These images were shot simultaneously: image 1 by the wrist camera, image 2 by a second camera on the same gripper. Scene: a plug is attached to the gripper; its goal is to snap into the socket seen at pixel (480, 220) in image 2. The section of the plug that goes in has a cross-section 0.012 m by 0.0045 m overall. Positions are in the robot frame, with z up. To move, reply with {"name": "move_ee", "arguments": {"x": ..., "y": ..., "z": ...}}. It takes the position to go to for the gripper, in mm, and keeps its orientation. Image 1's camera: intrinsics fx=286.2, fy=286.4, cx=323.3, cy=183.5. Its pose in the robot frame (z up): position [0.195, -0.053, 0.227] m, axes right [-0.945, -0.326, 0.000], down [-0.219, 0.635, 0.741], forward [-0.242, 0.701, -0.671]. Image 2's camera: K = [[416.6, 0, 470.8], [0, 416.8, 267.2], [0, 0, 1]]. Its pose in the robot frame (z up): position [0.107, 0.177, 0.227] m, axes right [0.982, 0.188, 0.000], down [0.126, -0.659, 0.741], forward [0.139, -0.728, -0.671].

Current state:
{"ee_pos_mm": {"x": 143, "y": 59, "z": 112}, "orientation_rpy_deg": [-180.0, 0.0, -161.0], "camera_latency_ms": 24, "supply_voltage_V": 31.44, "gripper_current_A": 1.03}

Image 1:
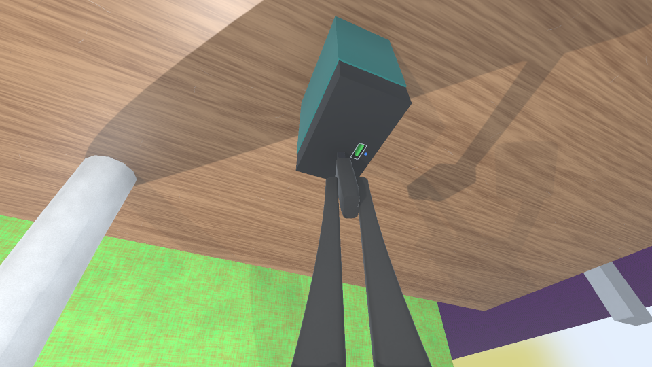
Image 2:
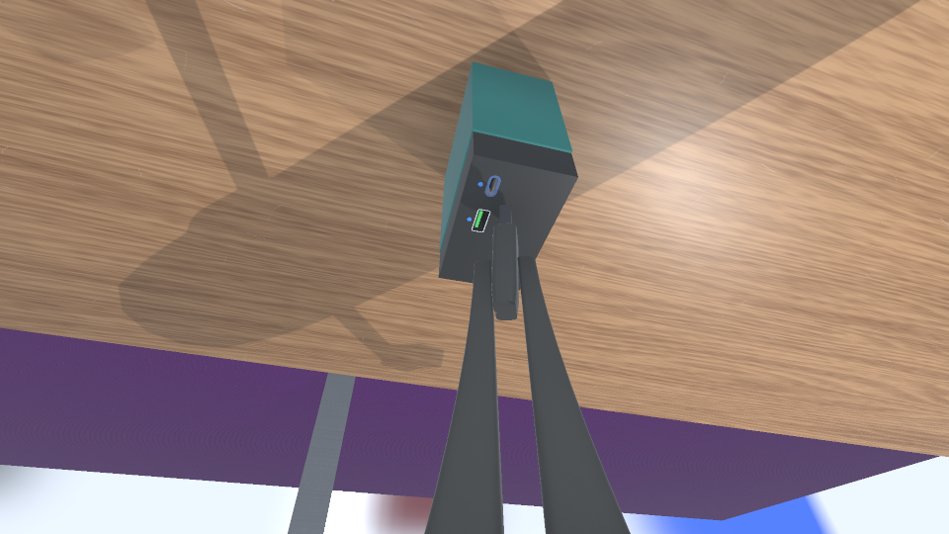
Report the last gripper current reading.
1.03 A
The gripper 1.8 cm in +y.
{"name": "move_ee", "arguments": {"x": 143, "y": 77, "z": 112}}
